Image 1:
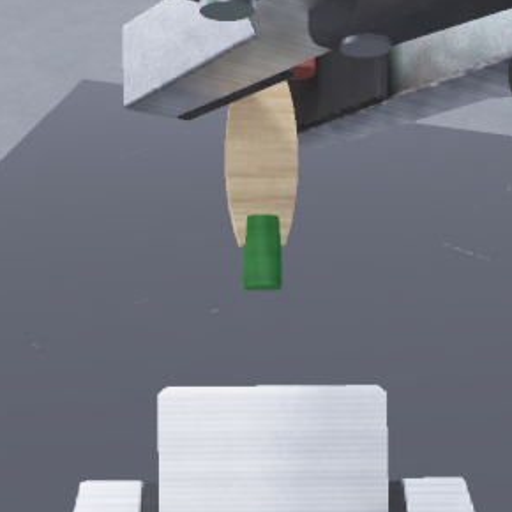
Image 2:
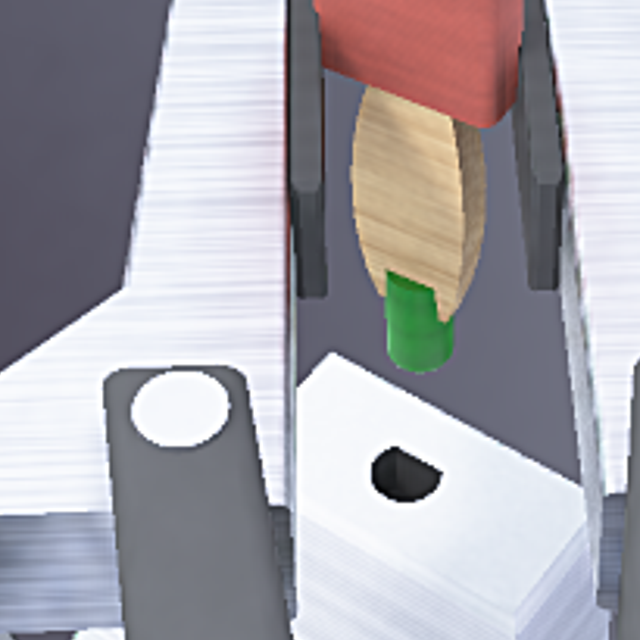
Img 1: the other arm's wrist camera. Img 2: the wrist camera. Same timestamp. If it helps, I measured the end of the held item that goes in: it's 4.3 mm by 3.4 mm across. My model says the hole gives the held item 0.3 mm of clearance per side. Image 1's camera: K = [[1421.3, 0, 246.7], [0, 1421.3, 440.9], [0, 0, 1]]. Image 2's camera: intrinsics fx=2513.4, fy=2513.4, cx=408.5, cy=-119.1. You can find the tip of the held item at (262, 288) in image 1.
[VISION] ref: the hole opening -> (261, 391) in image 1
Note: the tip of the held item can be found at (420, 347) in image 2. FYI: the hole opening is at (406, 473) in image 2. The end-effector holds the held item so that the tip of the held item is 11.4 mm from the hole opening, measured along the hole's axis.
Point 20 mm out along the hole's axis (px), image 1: (259, 206)
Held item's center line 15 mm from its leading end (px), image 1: (261, 152)
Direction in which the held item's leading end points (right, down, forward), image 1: [0.01, 1.00, -0.07]
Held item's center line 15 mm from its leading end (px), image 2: (418, 182)
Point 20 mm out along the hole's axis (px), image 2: (402, 267)
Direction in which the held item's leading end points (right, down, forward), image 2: [0.01, 0.78, 0.62]
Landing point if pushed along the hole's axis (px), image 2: (421, 460)
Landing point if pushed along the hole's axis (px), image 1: (263, 392)
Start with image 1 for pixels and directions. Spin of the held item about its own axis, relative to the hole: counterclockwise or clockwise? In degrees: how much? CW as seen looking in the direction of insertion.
Counterclockwise, 5°
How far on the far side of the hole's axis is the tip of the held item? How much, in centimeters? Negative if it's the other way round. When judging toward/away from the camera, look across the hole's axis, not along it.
+0.1
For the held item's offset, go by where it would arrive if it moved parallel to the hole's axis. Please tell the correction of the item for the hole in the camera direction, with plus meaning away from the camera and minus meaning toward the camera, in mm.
-1 mm
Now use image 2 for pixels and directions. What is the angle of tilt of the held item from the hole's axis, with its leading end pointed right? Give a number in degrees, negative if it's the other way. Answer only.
0
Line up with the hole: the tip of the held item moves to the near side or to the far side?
Near side
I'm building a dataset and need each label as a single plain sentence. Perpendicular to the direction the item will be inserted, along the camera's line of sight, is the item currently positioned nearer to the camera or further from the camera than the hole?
It is positioned further from the camera.
